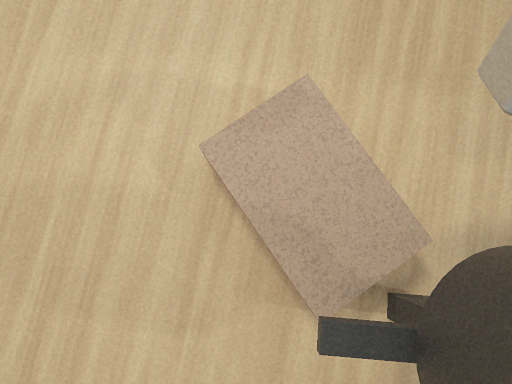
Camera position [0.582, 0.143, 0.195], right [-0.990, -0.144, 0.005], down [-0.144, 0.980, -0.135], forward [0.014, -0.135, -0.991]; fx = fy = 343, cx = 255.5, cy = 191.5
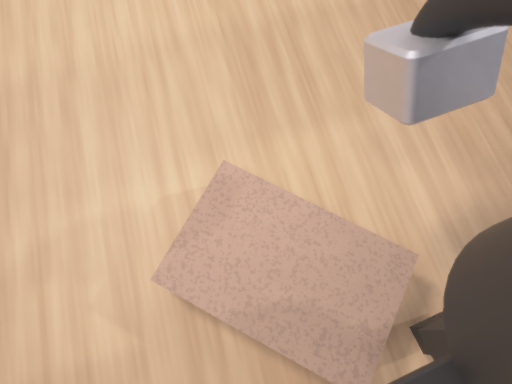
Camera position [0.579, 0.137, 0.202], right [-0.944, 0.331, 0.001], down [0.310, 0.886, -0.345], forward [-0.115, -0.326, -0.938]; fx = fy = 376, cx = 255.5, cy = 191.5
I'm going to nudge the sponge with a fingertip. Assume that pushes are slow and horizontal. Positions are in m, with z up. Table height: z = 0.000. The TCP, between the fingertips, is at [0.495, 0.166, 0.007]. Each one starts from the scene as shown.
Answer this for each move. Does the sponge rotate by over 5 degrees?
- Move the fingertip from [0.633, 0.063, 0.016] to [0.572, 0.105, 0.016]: No
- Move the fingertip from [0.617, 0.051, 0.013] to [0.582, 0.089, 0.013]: No
